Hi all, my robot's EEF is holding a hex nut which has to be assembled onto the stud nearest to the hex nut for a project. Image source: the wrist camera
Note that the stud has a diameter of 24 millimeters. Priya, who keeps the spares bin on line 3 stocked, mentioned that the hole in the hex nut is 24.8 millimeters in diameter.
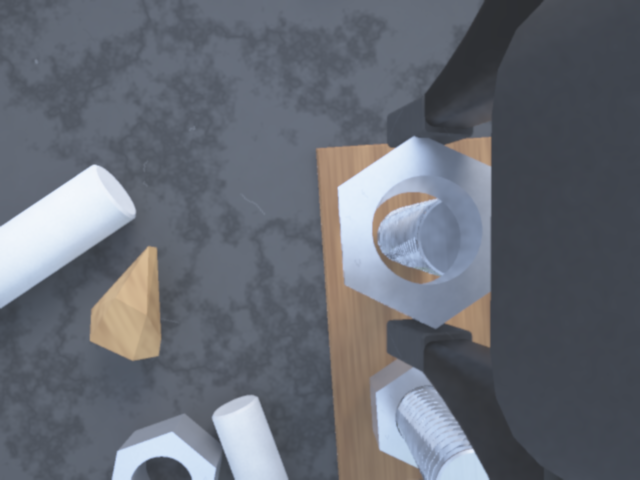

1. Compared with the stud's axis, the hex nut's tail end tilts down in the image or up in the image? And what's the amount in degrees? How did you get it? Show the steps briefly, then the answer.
Leading end at (413, 237)
20 mm back along its center line: (426, 229)
If it were straight, that would be at (432, 238)
The difference has a component of 8.9 px up in the image
At about 4.43 px/mm, that's 8.9 / 4.43 = 2.0 mm
Its tail end leans asin(2.0 / 20) = 6° that way, so its leading end points down in the image
So: up, 6°
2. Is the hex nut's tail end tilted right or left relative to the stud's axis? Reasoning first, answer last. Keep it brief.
Leading end at (413, 237)
20 mm back along its center line: (426, 229)
If it were straight, that would be at (432, 238)
The difference has a component of 5.9 px left
At about 4.4 px/mm, that's 5.9 / 4.4 = 1.3 mm
Its tail end leans asin(1.3 / 20) = 4° that way, so its leading end points right
So: left
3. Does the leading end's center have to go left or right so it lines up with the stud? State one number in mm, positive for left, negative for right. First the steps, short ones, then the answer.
Leading end at (413, 237), stud at (459, 237)
Gap along the axis ≈ 4.0 mm
Pushed straight on, it lands at (410, 237)
Its miss has a component of 49.4 px left
Scale that way ≈ 3.63 px/mm
Offset = 49.4 / 3.63 = 13.6 mm
So: -13.6
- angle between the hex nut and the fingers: 20°
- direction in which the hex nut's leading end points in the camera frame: [0.04, 0.09, 1.00]
